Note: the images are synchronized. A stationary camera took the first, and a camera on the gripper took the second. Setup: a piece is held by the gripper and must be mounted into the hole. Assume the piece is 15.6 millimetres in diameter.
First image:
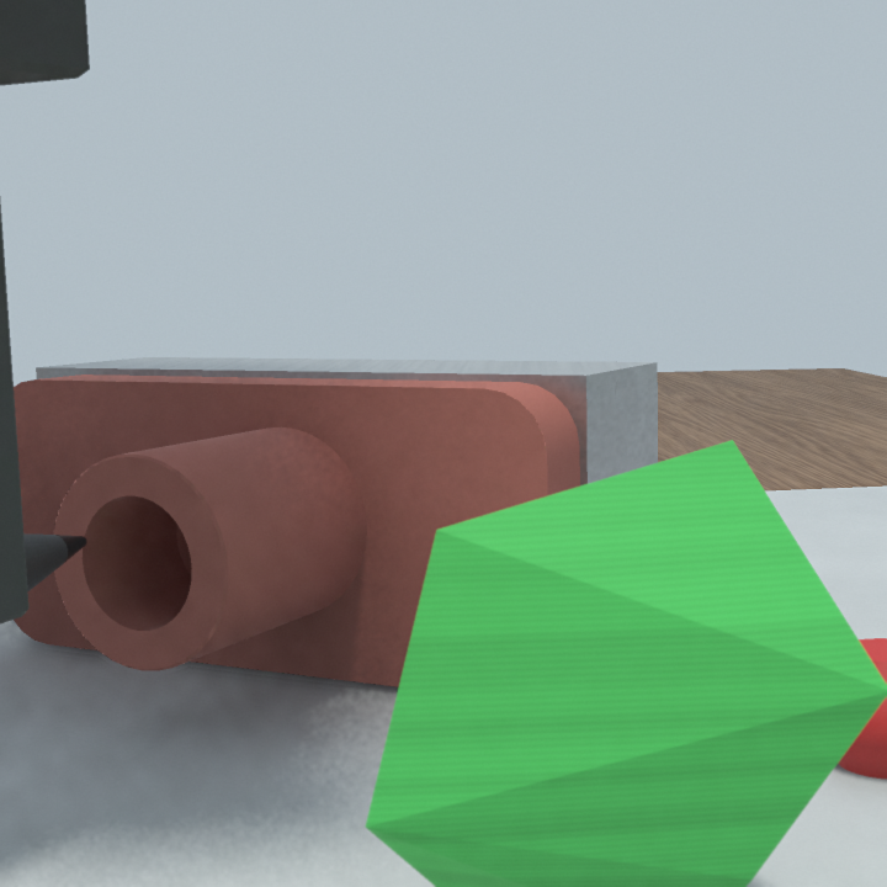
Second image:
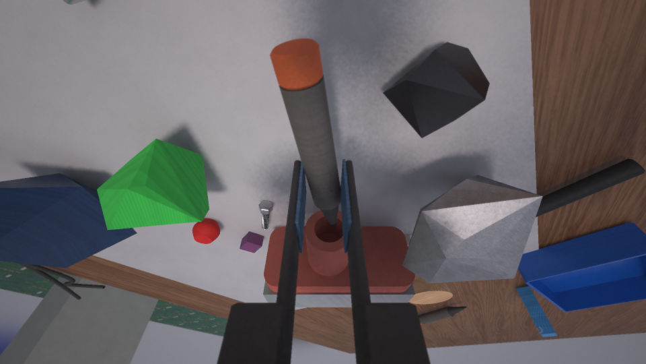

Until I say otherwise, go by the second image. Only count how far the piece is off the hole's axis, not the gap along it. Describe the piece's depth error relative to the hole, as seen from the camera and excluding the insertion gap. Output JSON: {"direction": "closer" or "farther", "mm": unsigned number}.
{"direction": "closer", "mm": 4.5}
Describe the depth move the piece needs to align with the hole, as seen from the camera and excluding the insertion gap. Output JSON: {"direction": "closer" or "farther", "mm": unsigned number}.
{"direction": "farther", "mm": 4.5}
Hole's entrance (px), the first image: x=135, y=563
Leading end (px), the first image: x=82, y=541
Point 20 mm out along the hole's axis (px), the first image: x=44, y=589
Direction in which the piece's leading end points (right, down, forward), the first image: [0.31, -0.12, 0.94]
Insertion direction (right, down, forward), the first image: [0.45, -0.11, 0.88]
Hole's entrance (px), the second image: x=329, y=228
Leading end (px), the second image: x=334, y=227
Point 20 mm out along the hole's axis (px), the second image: x=330, y=211
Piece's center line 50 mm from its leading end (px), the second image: x=321, y=172
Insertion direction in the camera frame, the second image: [0.00, 0.68, 0.74]
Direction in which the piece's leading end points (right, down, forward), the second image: [0.15, 0.67, 0.72]
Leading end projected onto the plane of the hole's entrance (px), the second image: x=333, y=234
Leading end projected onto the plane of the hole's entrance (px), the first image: x=120, y=531
